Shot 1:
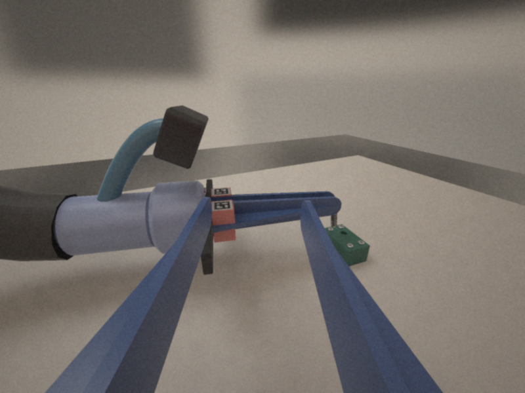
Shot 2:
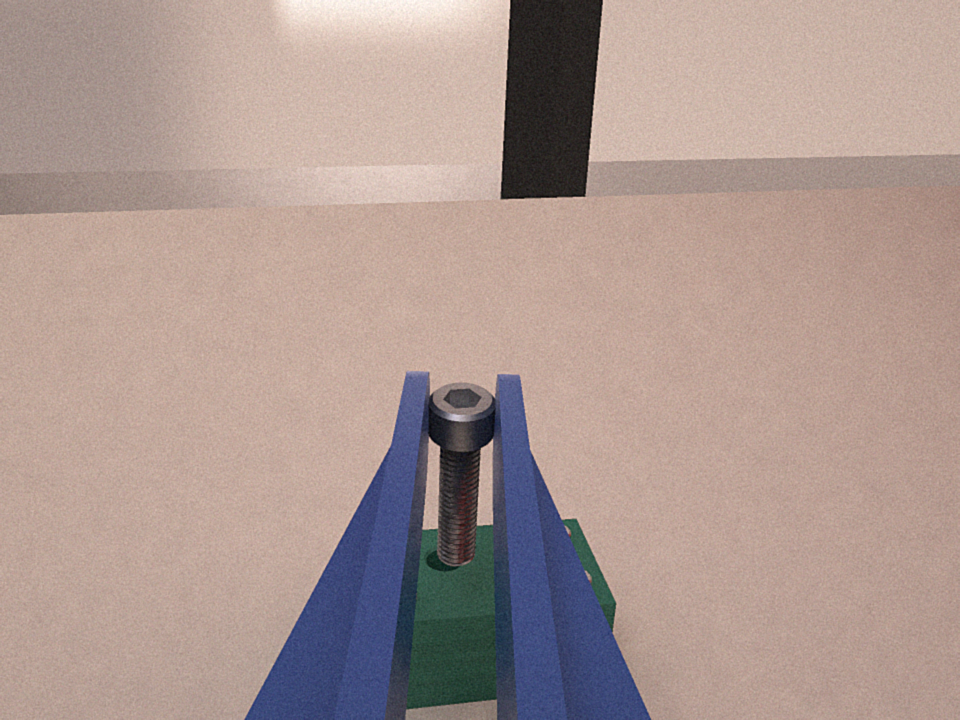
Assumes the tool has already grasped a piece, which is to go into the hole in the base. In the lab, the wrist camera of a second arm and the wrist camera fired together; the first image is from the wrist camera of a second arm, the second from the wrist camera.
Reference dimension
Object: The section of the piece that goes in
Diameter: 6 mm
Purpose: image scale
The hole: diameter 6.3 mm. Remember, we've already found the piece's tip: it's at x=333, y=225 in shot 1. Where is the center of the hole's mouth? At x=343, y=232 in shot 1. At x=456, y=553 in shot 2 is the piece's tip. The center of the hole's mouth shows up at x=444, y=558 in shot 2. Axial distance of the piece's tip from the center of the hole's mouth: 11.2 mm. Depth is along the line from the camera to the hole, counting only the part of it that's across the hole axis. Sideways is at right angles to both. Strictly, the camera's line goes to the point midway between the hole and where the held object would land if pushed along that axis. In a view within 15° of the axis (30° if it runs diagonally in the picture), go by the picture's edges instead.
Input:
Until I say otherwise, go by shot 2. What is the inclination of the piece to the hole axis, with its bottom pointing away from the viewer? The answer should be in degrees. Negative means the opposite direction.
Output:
6
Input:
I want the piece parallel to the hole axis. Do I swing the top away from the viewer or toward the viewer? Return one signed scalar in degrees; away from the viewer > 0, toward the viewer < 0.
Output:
6
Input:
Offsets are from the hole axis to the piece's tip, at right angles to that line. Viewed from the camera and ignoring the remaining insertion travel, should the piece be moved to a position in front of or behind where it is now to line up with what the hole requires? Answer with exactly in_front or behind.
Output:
behind
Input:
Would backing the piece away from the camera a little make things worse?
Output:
No
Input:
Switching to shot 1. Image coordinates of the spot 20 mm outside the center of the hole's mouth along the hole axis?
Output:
x=346, y=215
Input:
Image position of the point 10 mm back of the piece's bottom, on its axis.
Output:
x=334, y=216
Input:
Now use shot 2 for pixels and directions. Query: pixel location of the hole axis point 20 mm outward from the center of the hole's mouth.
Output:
x=447, y=458
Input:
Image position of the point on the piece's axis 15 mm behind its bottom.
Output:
x=459, y=476
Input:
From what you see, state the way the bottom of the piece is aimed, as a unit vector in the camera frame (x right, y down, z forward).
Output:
[-0.05, 0.85, 0.52]
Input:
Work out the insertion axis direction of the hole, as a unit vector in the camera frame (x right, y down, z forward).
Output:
[-0.04, 0.91, 0.42]
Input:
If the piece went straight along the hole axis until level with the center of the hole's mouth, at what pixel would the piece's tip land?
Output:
x=454, y=611
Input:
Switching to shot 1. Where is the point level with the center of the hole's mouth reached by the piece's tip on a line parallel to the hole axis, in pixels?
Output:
x=332, y=235
